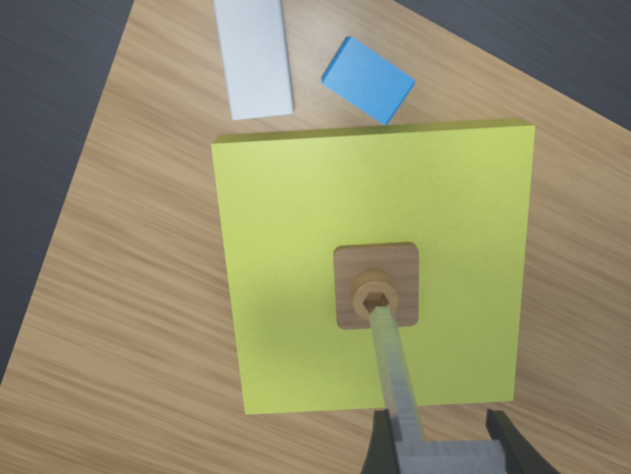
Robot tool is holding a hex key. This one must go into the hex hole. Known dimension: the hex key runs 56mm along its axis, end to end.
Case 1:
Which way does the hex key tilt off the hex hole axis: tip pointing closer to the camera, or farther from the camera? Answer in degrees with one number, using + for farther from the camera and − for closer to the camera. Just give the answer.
-6

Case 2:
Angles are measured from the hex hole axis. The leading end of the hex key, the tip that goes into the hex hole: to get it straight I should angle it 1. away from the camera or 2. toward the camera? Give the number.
1

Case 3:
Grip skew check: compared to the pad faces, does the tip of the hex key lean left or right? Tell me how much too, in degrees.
Left, 1 degree

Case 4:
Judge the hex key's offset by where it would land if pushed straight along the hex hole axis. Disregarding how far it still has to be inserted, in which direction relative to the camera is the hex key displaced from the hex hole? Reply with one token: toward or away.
away

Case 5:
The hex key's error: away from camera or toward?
Away from the camera.

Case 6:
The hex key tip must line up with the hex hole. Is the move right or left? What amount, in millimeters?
Left, 0.8 mm

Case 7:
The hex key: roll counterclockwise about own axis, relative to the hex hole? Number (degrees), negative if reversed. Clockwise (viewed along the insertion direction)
-3

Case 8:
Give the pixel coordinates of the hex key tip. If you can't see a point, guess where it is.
(381,315)

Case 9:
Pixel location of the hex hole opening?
(375,302)

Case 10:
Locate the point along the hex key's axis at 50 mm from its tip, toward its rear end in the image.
(411,451)

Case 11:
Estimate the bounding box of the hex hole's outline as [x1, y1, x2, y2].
[363, 291, 388, 313]

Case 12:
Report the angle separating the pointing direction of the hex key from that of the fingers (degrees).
8 degrees

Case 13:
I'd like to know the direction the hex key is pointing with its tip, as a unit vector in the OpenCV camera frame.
[-0.02, -0.44, 0.90]
